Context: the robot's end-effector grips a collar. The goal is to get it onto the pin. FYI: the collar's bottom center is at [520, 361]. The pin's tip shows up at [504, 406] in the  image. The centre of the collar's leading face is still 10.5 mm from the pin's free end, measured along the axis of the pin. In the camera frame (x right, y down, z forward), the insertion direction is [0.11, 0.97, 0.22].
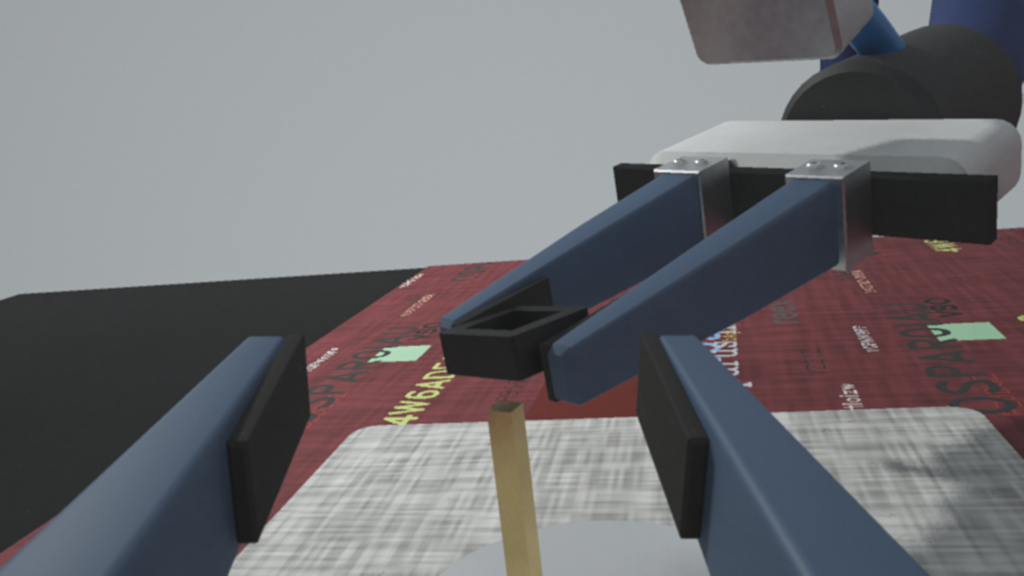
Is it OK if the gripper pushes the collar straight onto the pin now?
No. Swing the collar's upper end 4° to the right and 3° toward the viewer, pivoting on its bottom. Twist it 20° anticlockwise, as seen from its upper end. Shift the collar 5 mm to the left. Then push it straight on.
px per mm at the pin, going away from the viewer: 1.5
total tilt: 5°
